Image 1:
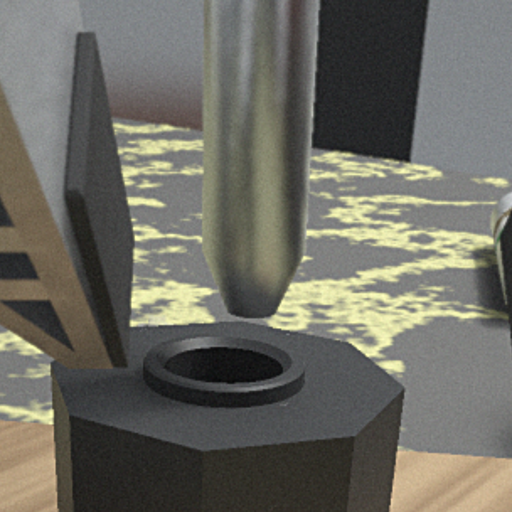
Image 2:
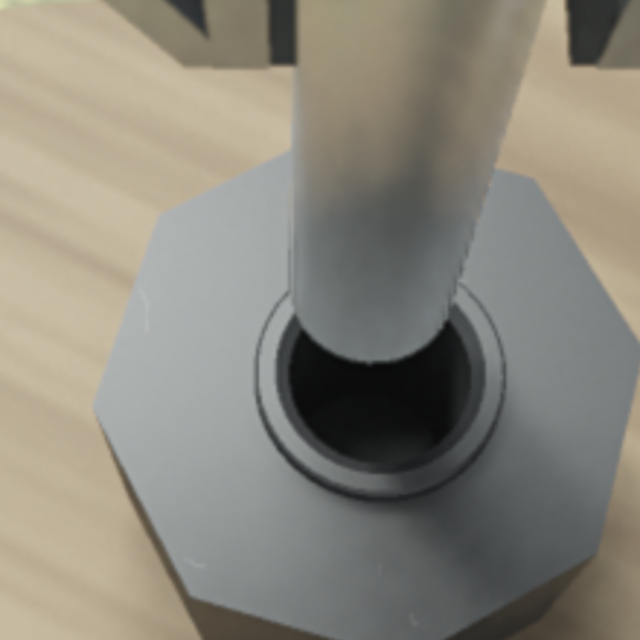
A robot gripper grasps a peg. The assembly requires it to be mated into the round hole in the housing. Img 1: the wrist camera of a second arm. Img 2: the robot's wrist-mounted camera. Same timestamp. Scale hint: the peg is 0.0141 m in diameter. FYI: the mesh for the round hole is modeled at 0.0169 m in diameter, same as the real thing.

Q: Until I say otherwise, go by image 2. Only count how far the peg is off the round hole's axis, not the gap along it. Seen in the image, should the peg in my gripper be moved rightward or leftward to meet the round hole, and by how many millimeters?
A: Rightward, 2.0 mm
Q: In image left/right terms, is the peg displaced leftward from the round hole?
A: Yes
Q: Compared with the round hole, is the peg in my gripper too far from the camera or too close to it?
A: It's too far from the camera.
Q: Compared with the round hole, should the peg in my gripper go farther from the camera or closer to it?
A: It should go closer to the camera.
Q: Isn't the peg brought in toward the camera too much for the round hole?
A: No
